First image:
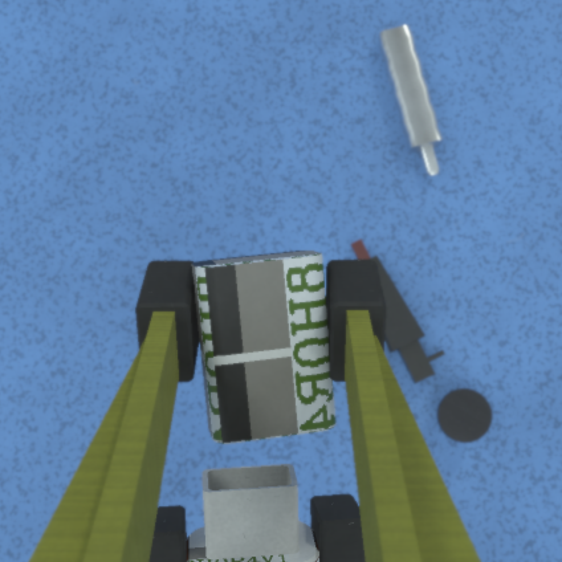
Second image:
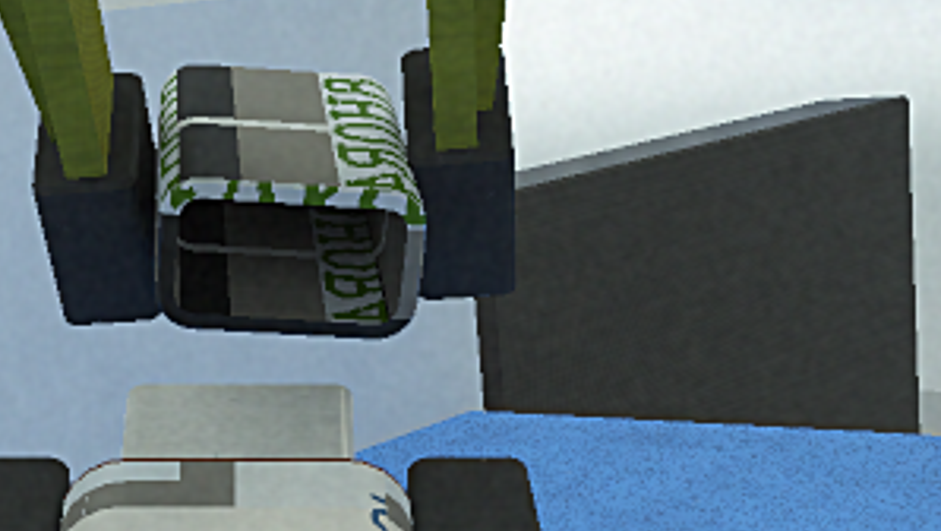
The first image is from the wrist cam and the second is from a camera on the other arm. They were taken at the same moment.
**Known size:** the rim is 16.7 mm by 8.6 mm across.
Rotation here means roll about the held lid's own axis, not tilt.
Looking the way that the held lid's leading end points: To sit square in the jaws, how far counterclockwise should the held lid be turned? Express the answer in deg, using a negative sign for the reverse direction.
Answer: -10
